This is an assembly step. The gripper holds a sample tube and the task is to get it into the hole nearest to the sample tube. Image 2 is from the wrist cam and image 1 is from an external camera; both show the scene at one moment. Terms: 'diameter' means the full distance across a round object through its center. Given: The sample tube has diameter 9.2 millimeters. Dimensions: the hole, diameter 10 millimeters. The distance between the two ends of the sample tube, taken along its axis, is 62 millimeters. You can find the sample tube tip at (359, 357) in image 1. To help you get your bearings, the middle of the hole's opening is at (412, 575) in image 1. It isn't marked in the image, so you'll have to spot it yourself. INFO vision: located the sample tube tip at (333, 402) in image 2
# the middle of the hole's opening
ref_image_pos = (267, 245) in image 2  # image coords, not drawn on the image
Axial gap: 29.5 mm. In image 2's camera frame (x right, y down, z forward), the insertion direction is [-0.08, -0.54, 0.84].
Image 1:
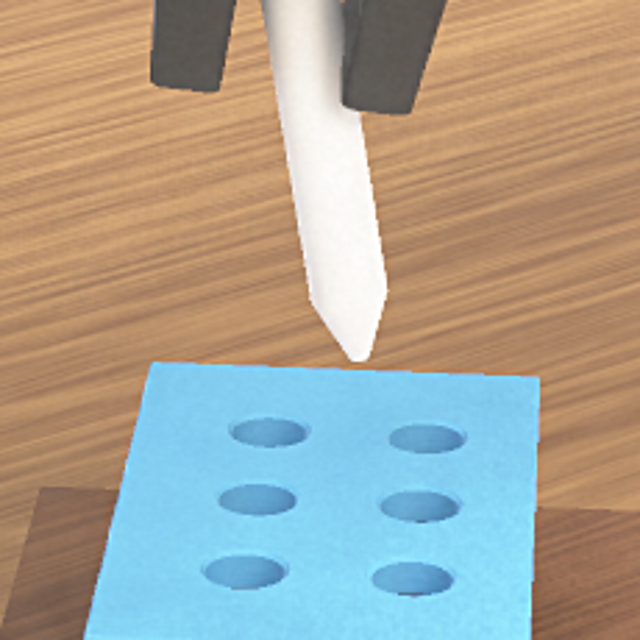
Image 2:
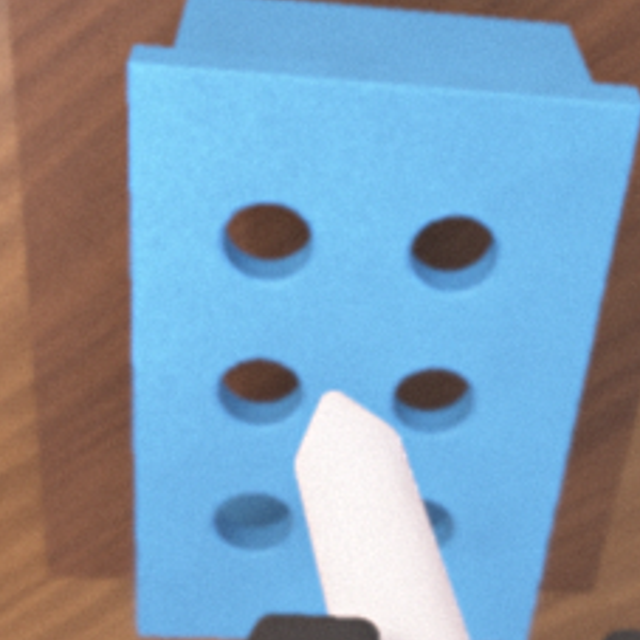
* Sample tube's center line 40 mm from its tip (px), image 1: (307, 43)
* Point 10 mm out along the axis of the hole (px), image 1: (414, 502)
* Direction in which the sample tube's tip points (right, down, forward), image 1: [0.17, 0.88, 0.45]
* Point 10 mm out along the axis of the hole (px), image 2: (263, 294)
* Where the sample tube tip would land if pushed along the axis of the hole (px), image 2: (333, 238)
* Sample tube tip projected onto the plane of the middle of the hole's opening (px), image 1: (354, 578)

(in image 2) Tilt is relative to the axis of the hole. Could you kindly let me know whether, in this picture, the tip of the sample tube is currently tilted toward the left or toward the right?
The tip is tilted toward the left.

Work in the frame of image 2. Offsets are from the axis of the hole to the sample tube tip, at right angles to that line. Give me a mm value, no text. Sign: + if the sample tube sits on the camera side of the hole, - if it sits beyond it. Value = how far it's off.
1.2

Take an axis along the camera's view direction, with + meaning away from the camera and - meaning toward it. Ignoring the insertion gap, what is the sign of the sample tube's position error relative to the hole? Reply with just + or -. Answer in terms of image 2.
-

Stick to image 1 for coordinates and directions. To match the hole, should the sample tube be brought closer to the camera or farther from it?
Farther

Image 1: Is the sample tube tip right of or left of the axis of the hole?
Left

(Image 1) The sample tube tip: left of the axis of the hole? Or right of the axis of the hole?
Left

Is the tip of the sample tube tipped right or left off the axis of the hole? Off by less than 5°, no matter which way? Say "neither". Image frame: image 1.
Right

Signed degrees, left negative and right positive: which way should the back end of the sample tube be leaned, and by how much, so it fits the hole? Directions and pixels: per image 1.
+10°
